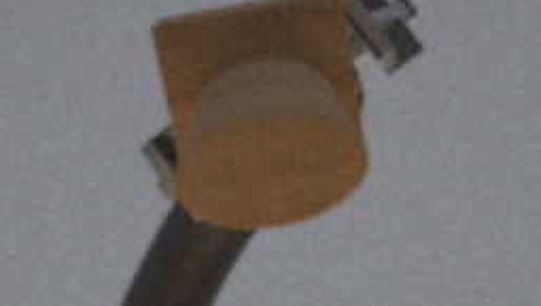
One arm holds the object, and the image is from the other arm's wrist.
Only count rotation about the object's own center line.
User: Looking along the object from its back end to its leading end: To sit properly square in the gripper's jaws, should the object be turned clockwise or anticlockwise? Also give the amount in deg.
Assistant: 28° clockwise

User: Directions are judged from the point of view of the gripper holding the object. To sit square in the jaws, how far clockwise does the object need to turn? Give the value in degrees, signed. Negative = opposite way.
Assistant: +28

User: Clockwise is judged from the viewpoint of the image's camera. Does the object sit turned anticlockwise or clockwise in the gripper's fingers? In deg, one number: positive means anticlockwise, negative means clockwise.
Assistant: -28

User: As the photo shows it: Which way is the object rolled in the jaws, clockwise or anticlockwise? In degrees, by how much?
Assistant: 28° clockwise
